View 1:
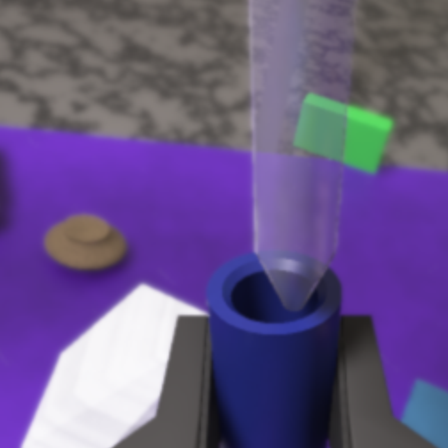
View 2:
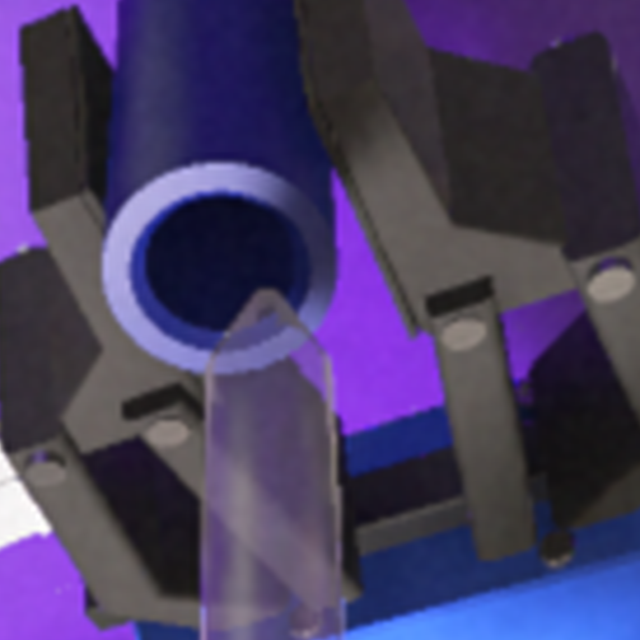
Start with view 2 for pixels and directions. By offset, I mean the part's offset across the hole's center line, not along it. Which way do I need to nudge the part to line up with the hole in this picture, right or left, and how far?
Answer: Left, 4.2 mm
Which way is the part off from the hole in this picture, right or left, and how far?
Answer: Right, 4.2 mm
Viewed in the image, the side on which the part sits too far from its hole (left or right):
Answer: Right
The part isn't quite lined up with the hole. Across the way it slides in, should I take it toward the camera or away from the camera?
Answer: toward
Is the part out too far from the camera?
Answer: Yes
